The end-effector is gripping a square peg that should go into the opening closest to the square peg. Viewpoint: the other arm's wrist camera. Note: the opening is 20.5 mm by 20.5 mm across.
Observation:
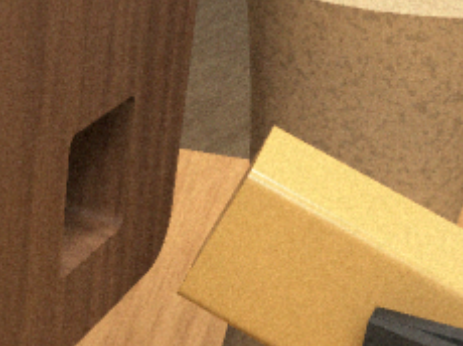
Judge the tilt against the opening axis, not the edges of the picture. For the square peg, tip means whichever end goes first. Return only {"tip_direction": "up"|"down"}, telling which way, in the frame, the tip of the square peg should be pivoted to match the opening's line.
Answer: {"tip_direction": "down"}
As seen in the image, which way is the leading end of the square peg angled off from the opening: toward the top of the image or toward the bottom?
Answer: top
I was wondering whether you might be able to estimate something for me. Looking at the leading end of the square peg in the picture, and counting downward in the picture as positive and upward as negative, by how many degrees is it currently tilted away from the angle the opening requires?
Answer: -15°
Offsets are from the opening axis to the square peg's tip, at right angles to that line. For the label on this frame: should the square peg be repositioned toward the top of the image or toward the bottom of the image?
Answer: Bottom
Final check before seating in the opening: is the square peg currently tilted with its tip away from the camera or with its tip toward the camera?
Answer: It is tilted with its tip 16° toward the camera.
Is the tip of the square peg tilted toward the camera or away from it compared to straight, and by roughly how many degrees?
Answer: Toward the camera, 16°
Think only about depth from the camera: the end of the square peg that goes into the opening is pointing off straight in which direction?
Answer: Toward the camera
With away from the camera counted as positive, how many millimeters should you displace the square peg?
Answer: -5.0 mm
